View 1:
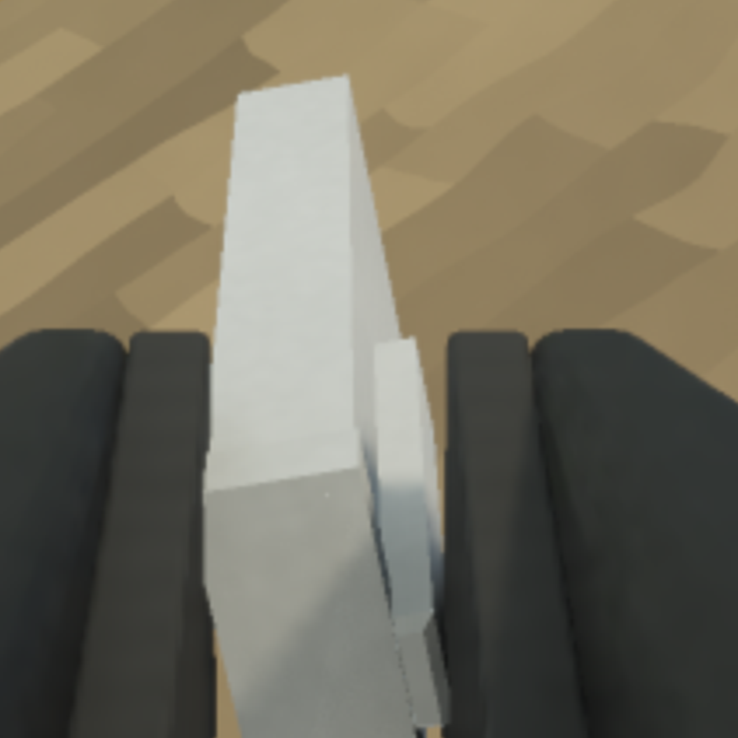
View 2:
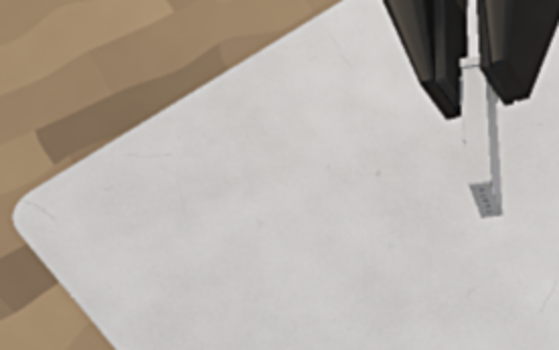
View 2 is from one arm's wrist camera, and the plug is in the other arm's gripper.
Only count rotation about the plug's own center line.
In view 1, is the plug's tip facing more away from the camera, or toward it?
away

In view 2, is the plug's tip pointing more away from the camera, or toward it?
toward

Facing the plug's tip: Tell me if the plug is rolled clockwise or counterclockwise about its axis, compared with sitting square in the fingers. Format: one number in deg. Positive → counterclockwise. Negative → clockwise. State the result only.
-11

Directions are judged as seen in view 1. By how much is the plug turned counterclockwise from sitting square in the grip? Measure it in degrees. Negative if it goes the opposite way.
11
